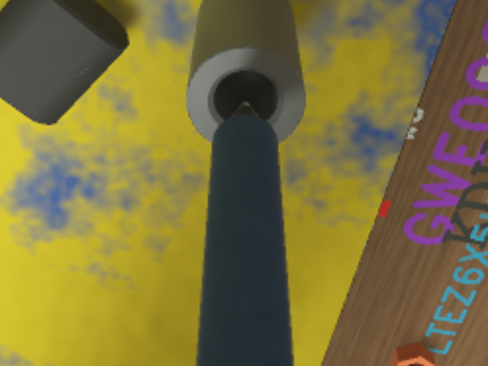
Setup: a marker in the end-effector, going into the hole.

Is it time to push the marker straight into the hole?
Yes. It's lined up and straight, so slide it straight in.
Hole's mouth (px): [245, 102]
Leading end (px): [245, 104]
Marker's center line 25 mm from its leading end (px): [245, 154]
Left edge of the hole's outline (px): [213, 102]
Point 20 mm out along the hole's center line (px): [245, 140]
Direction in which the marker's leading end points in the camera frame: [0.00, -0.50, 0.86]
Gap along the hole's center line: 1.3 mm
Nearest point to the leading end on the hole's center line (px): [245, 104]
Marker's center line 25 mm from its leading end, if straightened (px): [245, 154]
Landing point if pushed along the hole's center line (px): [245, 102]
